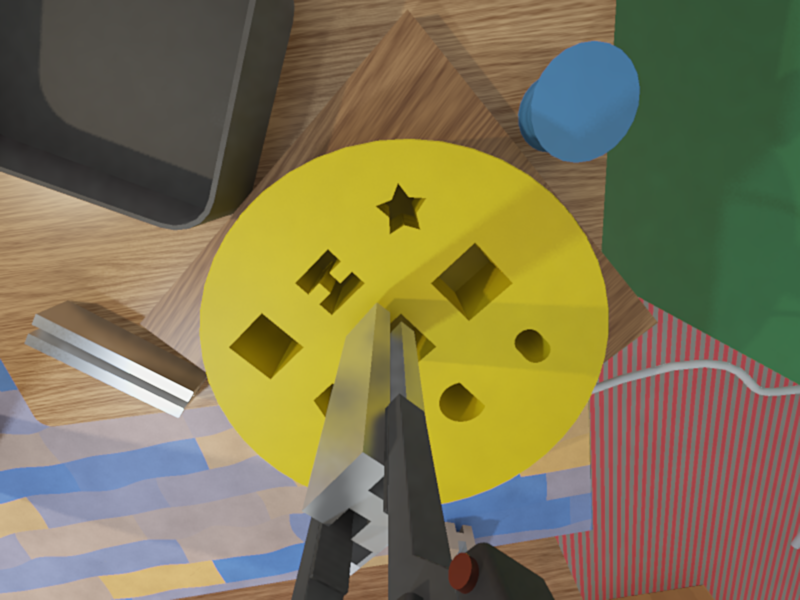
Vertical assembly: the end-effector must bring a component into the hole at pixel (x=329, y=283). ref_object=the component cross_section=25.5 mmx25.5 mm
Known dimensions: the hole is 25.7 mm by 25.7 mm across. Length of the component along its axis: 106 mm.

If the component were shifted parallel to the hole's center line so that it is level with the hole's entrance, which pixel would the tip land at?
(380, 328)
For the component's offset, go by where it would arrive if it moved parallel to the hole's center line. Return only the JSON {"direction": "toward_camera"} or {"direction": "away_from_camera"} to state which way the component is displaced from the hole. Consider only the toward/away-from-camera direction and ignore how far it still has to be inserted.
{"direction": "away_from_camera"}
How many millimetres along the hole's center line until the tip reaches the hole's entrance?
7.3 mm
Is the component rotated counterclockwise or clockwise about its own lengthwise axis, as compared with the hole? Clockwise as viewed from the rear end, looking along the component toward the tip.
Counterclockwise
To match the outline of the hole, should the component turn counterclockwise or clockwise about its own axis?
Clockwise
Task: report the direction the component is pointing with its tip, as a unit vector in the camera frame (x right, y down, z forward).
[-0.02, -0.35, 0.94]
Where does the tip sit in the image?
(379, 334)
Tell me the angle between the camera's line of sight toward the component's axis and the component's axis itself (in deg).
25
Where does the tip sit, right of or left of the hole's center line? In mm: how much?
31.6 mm right
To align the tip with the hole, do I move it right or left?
Left
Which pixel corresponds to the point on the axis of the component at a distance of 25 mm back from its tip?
(378, 357)
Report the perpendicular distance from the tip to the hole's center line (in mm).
36.7
